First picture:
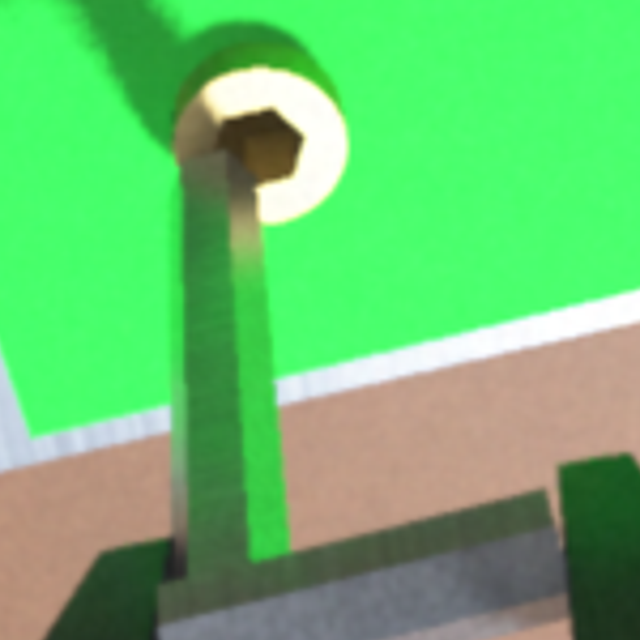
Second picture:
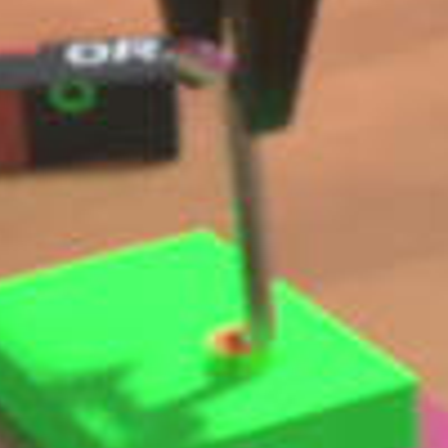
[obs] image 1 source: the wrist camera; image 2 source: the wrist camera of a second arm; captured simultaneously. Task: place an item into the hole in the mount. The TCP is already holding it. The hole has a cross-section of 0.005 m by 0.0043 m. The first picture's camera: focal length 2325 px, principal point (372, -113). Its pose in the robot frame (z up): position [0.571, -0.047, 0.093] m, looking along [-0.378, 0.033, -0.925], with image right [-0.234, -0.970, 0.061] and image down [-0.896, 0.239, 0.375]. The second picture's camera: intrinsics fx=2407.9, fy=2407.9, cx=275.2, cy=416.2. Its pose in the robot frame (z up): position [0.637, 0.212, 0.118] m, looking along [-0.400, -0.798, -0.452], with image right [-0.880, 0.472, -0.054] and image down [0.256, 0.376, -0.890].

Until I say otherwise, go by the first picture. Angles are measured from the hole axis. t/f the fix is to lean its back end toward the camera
false

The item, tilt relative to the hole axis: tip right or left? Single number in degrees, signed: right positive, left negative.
-1.5

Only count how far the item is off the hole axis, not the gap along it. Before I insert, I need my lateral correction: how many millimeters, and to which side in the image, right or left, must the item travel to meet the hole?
2.3 mm, right

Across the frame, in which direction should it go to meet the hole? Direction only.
right

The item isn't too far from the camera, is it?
Yes, it is.

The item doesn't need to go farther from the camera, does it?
No, it doesn't.
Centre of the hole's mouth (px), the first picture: (259, 148)
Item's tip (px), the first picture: (212, 187)
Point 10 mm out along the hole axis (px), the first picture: (262, 252)
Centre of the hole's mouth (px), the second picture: (241, 339)
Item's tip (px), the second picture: (261, 342)
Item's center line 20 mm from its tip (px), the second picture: (245, 192)
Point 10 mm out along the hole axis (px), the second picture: (236, 265)
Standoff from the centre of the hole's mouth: 0.2 mm
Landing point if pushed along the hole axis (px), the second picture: (261, 344)
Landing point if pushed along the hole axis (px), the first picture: (212, 184)
